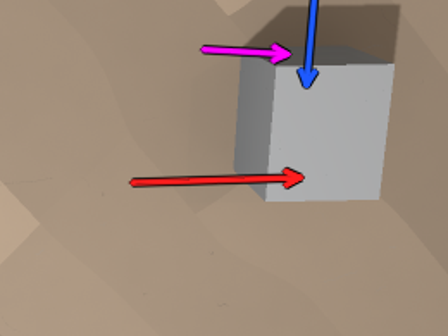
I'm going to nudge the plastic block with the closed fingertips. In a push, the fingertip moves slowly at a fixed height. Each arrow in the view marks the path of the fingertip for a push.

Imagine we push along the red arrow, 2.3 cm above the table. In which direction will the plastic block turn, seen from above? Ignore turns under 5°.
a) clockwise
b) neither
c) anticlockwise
c
